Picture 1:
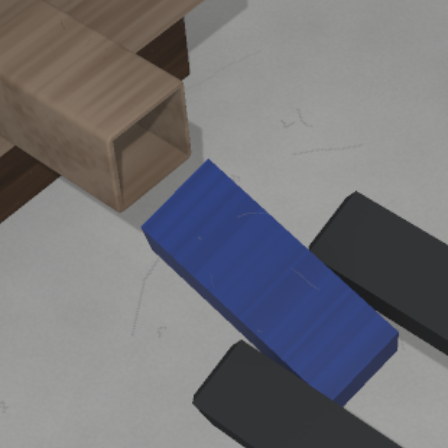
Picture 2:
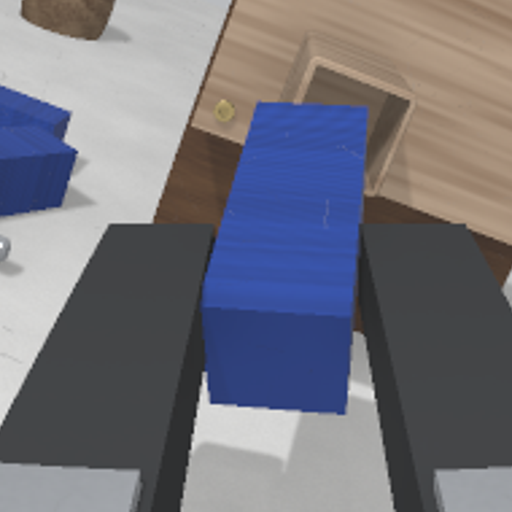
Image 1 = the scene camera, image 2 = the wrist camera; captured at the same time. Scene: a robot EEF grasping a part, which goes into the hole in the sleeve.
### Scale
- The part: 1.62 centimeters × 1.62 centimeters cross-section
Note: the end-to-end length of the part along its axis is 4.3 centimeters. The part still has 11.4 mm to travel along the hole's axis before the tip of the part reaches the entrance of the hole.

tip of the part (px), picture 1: [179, 205]
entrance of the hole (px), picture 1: [151, 148]
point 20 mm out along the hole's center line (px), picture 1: [236, 201]
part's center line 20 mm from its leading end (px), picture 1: [264, 283]
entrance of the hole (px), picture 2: [345, 129]
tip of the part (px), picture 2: [312, 150]
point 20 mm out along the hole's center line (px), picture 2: [355, 164]
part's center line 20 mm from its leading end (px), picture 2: [298, 233]
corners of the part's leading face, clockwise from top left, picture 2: [257, 101], [368, 106], [364, 196], [261, 191]
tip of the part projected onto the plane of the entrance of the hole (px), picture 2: [310, 131]
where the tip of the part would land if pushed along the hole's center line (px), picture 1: [132, 175]
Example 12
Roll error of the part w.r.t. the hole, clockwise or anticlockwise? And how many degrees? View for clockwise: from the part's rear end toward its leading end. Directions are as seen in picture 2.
21° anticlockwise
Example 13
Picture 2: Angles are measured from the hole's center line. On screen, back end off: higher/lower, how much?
Lower, 17°
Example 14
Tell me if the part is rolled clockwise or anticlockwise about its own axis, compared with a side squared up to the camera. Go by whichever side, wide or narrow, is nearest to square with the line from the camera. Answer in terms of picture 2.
anticlockwise
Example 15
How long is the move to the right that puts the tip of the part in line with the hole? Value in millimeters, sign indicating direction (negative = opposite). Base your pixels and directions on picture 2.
5.7
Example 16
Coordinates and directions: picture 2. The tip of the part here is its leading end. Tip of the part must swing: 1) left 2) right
1
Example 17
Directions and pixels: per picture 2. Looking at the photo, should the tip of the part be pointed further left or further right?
It should be pointed further left.
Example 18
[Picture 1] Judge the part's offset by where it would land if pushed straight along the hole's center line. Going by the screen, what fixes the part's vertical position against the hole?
Bring it higher
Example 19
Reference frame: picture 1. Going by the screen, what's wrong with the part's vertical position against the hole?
It's low
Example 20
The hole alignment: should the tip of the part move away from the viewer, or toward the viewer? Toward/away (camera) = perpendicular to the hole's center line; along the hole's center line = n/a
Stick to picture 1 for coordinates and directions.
away
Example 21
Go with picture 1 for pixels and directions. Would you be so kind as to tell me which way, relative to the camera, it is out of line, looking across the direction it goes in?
Toward the camera
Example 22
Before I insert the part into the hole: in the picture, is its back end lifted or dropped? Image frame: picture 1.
Dropped
